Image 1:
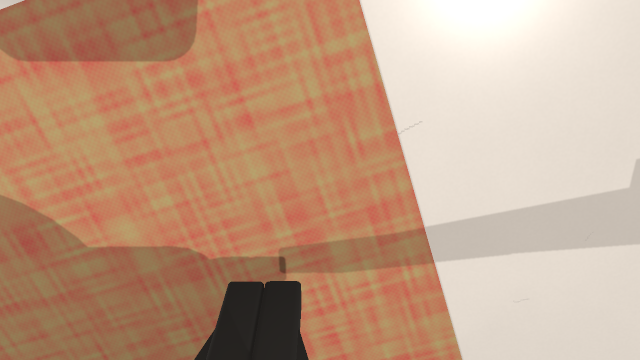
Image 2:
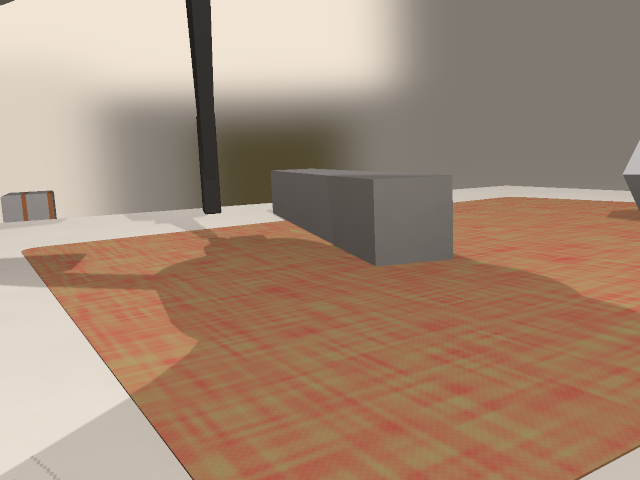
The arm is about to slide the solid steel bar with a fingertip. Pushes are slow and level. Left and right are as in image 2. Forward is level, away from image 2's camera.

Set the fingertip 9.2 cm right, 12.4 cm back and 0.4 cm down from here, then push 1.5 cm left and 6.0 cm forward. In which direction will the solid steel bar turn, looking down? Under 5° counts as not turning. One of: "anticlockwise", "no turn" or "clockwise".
no turn
